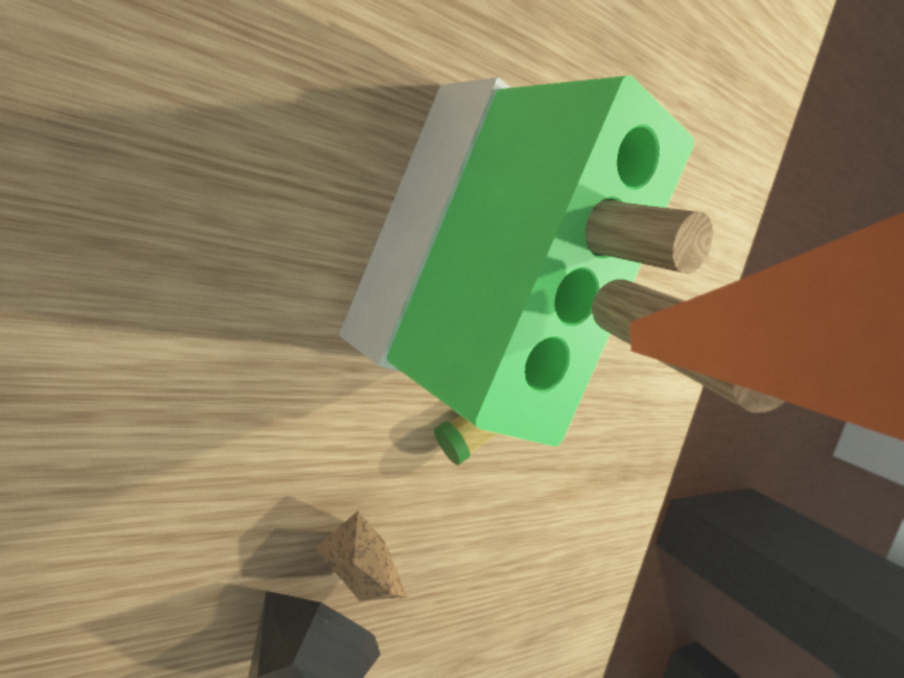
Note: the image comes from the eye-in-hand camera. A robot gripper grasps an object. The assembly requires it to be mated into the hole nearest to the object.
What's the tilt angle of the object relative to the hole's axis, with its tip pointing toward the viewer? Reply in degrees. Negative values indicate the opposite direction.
-18
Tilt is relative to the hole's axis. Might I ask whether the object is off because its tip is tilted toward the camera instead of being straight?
No
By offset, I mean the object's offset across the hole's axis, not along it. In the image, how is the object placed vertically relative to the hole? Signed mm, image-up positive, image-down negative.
+1 mm
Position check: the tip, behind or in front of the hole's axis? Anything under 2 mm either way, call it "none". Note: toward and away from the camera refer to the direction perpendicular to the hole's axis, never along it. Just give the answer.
Behind
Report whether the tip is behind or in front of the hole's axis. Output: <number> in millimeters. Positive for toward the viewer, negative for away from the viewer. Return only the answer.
-5
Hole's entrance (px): (577, 297)
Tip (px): (616, 305)
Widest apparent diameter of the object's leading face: 56 px
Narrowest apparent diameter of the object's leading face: 47 px
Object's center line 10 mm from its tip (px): (636, 314)
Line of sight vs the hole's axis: 48°
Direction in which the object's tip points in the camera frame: [-0.24, -0.29, 0.93]
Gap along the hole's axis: 11 mm
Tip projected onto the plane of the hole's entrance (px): (589, 297)
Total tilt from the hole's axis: 19°
